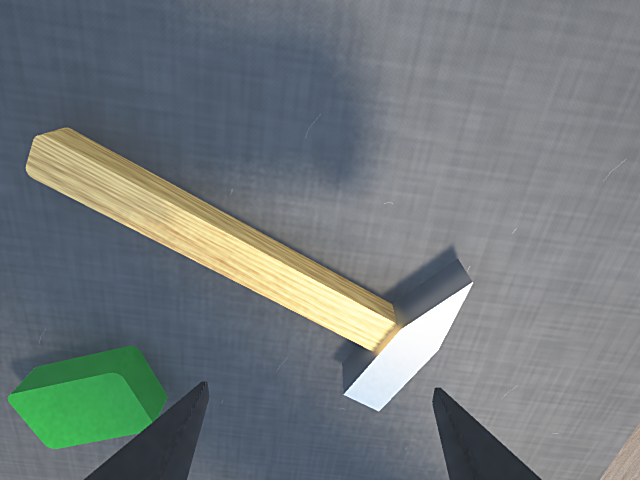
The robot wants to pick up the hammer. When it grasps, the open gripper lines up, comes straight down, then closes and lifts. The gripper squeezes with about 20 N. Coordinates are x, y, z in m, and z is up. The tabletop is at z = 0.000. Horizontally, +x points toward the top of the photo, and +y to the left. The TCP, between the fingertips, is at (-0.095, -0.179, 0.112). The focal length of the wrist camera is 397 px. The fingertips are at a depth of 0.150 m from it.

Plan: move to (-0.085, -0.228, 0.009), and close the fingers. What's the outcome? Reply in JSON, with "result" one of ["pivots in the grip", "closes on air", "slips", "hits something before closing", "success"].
{"result": "closes on air"}

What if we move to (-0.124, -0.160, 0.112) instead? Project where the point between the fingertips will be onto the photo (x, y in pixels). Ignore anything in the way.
(272, 444)

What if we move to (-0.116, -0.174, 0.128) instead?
(305, 470)

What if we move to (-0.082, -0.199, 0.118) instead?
(376, 380)

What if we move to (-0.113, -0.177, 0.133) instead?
(314, 478)
